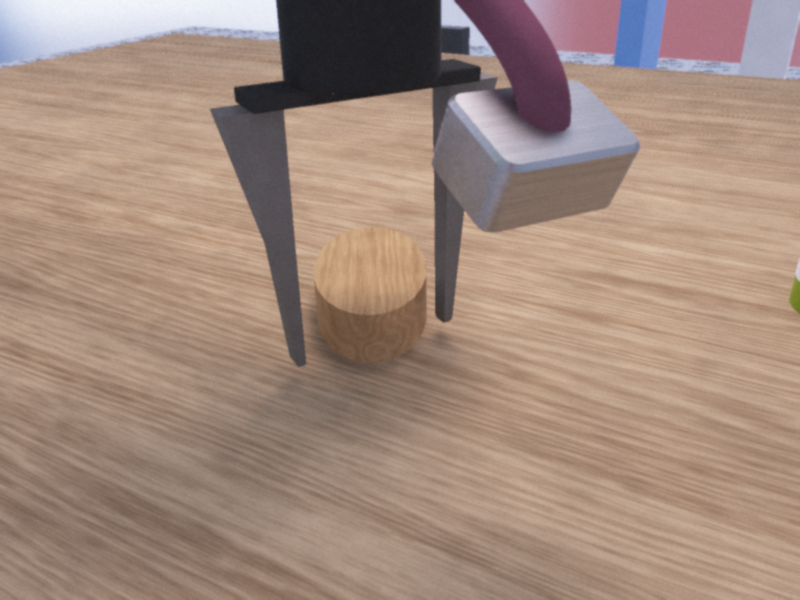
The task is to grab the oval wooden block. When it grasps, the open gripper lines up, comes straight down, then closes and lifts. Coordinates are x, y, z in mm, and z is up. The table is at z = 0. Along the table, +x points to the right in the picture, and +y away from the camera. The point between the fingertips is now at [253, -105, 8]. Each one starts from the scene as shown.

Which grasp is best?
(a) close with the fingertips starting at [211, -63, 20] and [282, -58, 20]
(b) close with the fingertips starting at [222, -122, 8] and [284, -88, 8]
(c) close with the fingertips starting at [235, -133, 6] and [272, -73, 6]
(a)
